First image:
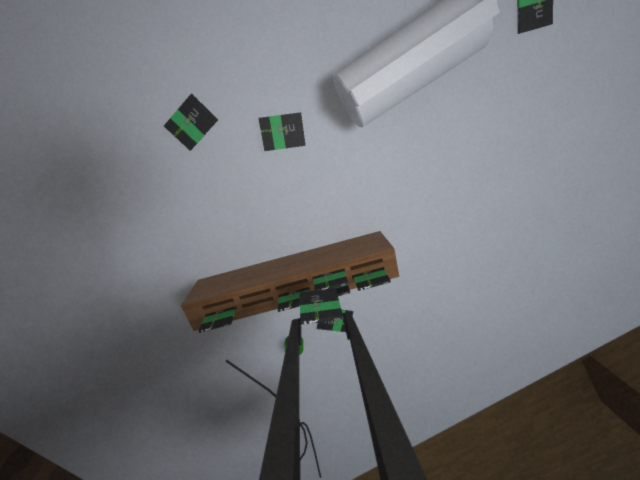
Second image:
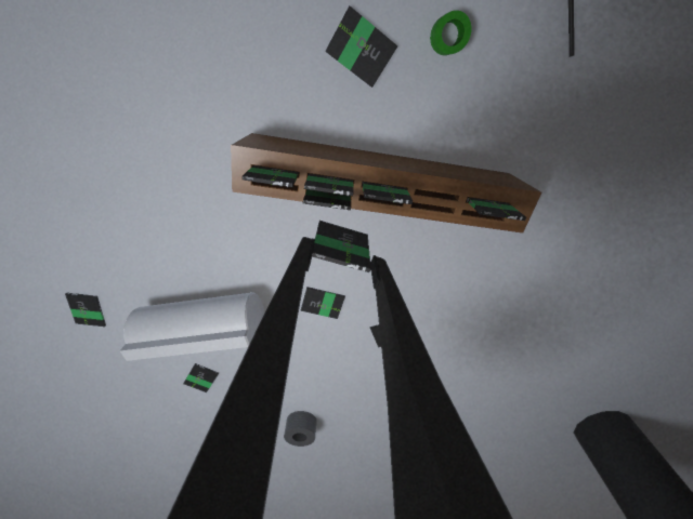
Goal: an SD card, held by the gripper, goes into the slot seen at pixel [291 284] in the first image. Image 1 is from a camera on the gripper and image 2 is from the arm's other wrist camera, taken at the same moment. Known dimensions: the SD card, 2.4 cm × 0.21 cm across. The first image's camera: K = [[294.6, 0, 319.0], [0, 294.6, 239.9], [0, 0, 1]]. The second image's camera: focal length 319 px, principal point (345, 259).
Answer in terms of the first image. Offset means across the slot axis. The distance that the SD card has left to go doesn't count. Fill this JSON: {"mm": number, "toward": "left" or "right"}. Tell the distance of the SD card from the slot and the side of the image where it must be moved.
{"mm": 18, "toward": "left"}
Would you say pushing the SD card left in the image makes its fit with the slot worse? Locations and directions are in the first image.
No
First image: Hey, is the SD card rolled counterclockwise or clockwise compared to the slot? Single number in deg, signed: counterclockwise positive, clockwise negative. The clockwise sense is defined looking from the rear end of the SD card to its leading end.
-9.0
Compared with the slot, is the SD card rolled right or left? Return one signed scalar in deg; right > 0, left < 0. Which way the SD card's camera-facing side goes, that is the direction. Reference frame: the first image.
9.0
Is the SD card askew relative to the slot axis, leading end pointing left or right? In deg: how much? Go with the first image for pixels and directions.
0.8 degrees left
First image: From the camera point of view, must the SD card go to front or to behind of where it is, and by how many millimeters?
To behind, 11 mm
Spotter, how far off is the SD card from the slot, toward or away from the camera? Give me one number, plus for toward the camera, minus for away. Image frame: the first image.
+11 mm
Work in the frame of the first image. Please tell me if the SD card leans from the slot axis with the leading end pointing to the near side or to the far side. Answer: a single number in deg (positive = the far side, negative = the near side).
0.4
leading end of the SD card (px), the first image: (317, 291)
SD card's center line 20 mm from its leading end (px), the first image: (320, 308)
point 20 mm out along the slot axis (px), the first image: (290, 298)
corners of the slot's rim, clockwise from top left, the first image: (275, 287), (306, 278), (307, 282), (276, 290)
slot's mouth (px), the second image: (381, 200)
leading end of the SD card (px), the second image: (343, 228)
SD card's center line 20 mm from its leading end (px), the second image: (342, 248)
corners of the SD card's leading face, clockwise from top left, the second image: (319, 219), (367, 234), (366, 237), (318, 223)
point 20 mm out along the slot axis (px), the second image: (385, 214)
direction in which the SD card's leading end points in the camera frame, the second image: [0.02, -0.50, 0.87]
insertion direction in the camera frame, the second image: [0.00, -0.50, 0.87]
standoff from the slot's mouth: 31 mm
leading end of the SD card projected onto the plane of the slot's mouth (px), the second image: (343, 206)
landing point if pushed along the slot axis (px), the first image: (315, 270)
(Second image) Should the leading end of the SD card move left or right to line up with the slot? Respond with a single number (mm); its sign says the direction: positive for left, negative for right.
-21
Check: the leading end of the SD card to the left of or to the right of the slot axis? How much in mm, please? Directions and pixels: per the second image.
21 mm left
